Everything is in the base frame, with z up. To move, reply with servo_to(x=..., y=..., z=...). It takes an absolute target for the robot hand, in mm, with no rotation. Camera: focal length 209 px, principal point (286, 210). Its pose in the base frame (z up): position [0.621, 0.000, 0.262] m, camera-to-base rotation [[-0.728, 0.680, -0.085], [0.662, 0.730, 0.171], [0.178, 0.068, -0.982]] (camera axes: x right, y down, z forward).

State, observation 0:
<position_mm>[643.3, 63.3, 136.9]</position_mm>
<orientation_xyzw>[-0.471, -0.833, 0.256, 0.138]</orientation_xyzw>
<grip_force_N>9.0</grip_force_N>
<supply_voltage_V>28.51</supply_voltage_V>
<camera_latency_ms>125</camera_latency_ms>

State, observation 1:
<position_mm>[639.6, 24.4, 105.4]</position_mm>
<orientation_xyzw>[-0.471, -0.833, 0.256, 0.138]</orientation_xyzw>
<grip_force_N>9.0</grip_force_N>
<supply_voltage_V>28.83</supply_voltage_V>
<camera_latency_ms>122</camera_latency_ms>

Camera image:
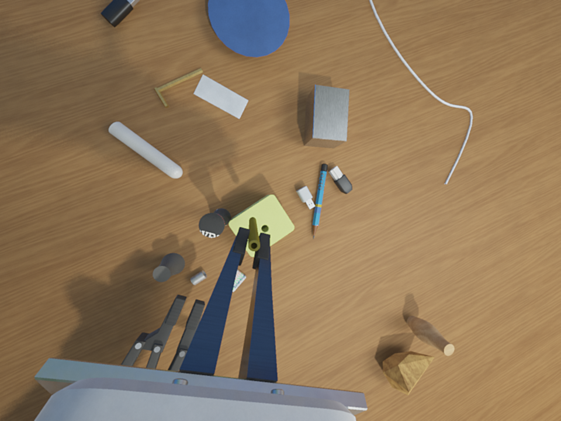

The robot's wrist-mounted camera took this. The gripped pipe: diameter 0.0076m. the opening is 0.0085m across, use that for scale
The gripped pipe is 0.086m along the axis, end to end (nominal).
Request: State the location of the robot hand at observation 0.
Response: [643.3, 63.3, 136.9]
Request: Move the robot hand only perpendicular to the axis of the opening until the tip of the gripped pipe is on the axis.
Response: servo_to(x=637.3, y=42.9, z=105.4)
